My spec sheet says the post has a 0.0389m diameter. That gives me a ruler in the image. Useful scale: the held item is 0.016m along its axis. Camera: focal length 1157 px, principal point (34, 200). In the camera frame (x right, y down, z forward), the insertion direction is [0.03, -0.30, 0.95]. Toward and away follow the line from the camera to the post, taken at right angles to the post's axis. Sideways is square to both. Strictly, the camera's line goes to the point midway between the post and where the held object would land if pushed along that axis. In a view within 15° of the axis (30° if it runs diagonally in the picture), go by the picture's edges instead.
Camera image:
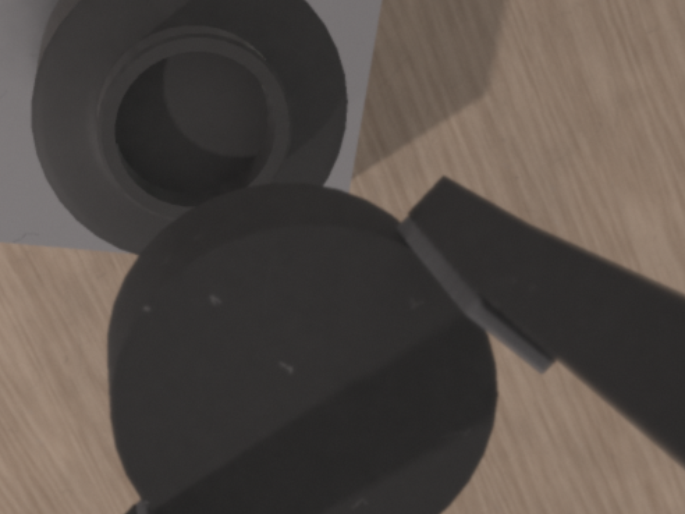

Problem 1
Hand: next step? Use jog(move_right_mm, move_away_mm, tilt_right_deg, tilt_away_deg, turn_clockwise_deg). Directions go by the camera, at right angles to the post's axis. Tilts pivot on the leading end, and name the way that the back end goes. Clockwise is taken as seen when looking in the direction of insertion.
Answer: jog(0.4, -6.1, 0, 0, 0)
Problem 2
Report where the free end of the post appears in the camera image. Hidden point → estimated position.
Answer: (194, 130)
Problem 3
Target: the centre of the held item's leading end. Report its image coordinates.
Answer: (278, 346)
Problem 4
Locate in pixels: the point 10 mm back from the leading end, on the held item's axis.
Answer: (292, 381)
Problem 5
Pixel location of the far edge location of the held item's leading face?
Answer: (334, 486)
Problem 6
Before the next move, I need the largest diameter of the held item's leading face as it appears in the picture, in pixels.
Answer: 348
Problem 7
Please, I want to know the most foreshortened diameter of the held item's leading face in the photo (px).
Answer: 311
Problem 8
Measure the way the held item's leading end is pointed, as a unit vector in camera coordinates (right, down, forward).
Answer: [0.04, -0.30, 0.95]
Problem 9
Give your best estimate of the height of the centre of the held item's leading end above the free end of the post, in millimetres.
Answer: 89.2
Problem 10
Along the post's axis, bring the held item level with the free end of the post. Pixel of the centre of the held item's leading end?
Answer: (204, 158)
